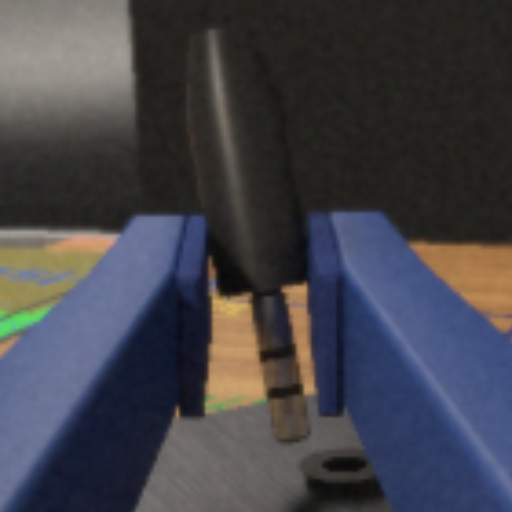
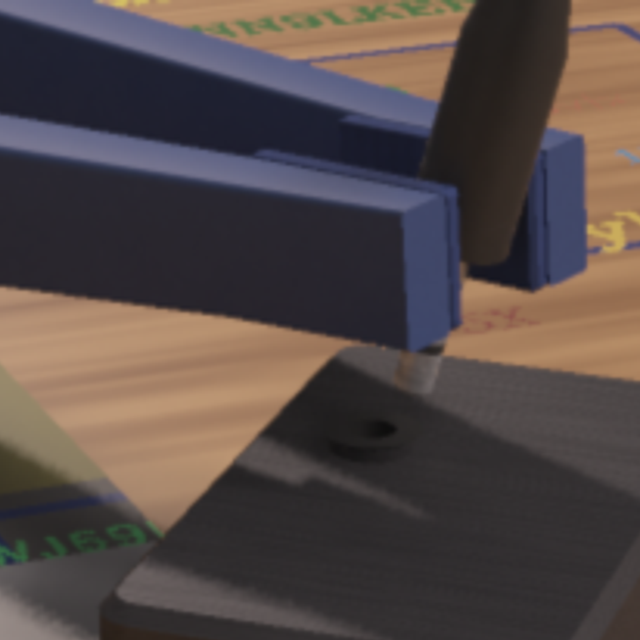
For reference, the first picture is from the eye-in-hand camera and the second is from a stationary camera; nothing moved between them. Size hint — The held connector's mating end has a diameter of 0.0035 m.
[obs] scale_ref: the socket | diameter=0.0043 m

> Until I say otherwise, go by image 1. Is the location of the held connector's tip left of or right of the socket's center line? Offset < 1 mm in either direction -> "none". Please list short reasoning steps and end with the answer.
Tip at [293, 441], socket at [344, 464]
Gap along the axis ≈ 2.3 mm
Pushed straight in, it lands at [294, 466]
Its miss has a component of 50.0 px left
Scale that way ≈ 10.89 px/mm
Offset = 50.0 / 10.89 = 4.6 mm
Answer: Left
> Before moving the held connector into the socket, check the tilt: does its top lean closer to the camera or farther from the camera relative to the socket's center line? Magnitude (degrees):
Farther, 12°
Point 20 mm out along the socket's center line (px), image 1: [334, 250]
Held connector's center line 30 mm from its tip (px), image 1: [236, 122]
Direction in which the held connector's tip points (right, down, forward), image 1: [0.18, 0.98, -0.10]
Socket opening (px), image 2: [372, 429]
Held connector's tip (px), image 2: [410, 390]
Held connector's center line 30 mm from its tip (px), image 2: [508, 60]
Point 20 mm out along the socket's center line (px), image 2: [377, 202]
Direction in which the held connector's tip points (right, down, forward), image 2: [-0.24, 0.82, 0.53]
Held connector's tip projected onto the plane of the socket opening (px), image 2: [410, 415]
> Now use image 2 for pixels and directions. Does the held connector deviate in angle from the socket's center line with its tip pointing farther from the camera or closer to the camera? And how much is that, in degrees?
Farther, 2°
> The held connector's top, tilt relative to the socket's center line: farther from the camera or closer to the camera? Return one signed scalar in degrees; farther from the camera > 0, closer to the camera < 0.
-2
